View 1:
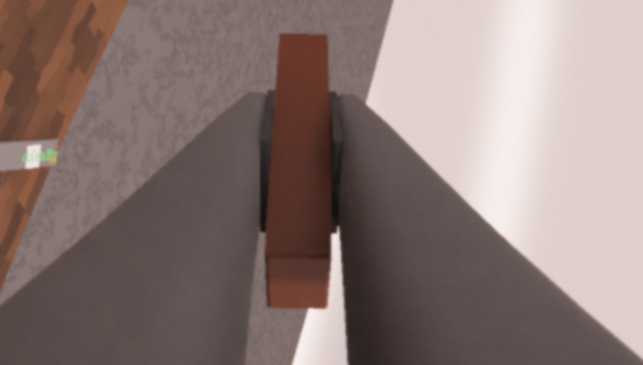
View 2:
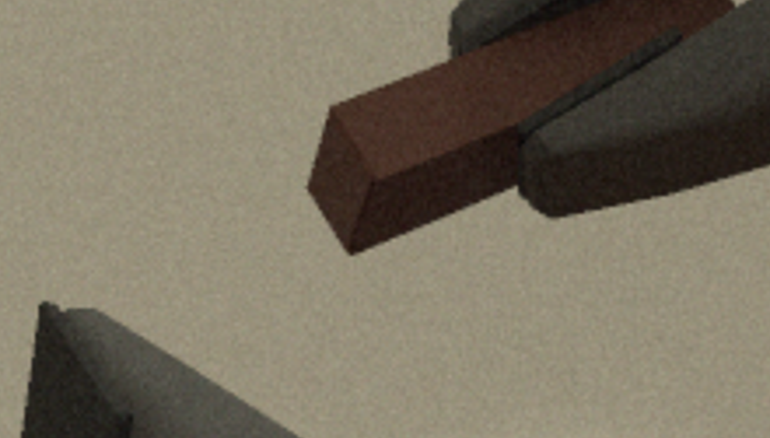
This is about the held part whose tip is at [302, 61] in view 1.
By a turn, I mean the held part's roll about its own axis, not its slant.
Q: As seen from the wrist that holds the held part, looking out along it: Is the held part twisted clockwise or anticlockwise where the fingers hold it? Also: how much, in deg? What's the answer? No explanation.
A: 0°

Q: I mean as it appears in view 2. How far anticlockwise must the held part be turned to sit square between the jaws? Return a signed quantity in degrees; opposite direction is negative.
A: 0
